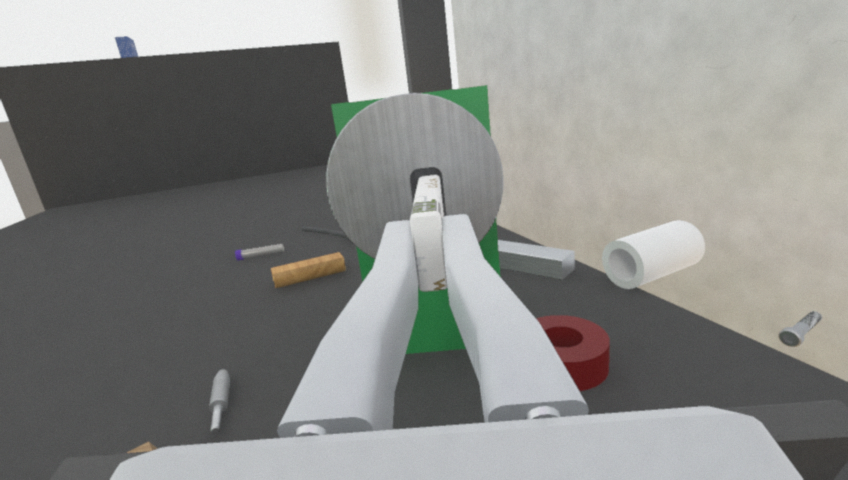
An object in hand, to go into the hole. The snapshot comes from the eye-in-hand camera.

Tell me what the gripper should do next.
It's lined up and straight, so push it straight in.
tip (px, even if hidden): [431, 203]
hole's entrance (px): [428, 201]
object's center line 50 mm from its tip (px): [430, 241]
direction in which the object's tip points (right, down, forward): [0.03, -0.32, 0.95]
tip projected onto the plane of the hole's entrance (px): [431, 202]
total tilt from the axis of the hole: 0 degrees
